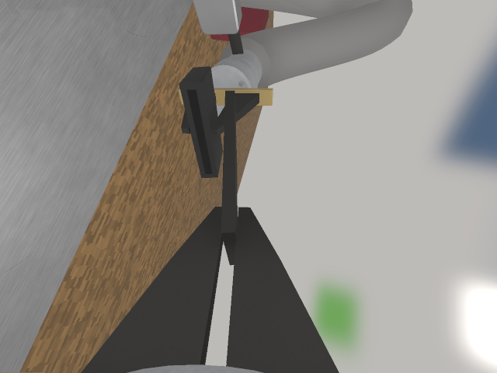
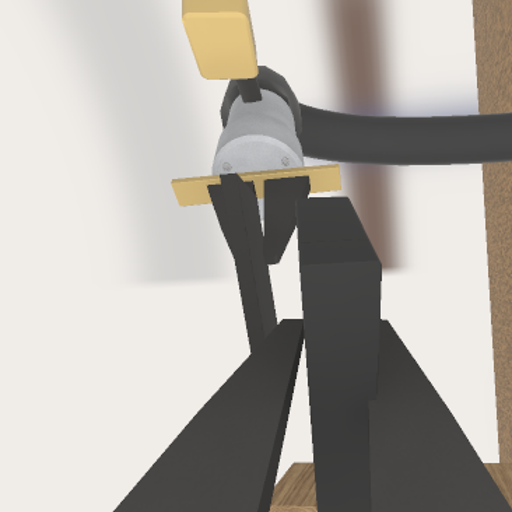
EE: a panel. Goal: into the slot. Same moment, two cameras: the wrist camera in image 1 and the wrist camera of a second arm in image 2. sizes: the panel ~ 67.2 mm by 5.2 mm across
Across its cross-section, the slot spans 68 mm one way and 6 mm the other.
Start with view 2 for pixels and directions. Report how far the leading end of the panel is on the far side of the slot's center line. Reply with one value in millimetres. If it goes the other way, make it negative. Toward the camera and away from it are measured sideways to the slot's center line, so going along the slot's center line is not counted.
-6.2

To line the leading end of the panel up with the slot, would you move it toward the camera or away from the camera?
Away

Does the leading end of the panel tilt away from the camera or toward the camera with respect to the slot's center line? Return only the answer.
Toward

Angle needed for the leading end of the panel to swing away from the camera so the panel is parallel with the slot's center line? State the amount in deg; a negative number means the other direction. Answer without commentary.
21

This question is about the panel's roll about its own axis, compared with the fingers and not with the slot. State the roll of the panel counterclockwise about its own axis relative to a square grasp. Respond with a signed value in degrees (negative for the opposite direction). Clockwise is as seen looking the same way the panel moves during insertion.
0

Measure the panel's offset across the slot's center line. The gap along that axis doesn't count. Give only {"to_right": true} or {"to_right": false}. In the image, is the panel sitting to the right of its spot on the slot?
{"to_right": false}

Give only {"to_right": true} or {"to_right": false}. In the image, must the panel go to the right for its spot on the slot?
{"to_right": true}
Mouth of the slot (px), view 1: (201, 137)
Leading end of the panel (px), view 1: (232, 134)
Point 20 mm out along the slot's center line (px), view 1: (196, 151)
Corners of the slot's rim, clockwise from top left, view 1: (186, 89), (196, 89), (212, 173), (205, 174)
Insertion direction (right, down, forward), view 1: [0.01, -0.65, 0.76]
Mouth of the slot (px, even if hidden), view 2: (327, 316)
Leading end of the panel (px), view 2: (246, 280)
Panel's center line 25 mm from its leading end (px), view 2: (253, 272)
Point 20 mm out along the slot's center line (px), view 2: (322, 287)
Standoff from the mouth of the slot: 12.9 mm
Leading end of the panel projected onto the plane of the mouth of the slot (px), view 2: (242, 299)
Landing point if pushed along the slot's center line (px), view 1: (233, 125)

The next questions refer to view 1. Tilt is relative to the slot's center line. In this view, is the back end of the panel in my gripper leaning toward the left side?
No
